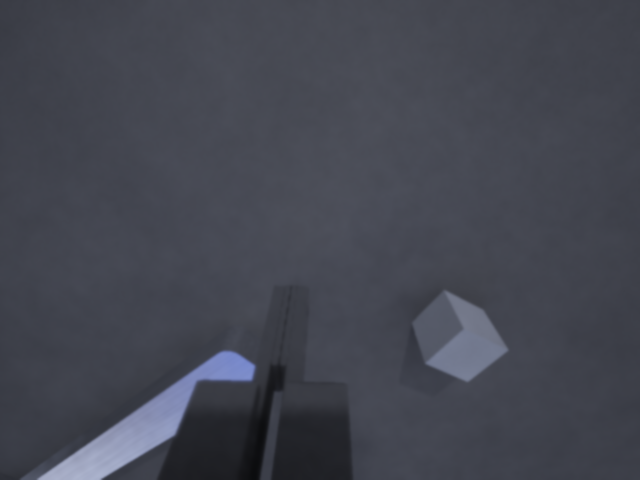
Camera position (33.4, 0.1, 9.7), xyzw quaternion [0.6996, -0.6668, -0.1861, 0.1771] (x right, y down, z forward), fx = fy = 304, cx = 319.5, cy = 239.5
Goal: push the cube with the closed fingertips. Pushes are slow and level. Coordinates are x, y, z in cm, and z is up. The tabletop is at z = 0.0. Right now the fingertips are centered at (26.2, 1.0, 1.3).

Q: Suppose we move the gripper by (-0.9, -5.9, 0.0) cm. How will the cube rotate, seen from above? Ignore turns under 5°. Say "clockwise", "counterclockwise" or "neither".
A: clockwise

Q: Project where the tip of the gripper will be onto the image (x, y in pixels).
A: (452, 325)

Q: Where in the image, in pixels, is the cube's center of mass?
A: (455, 335)
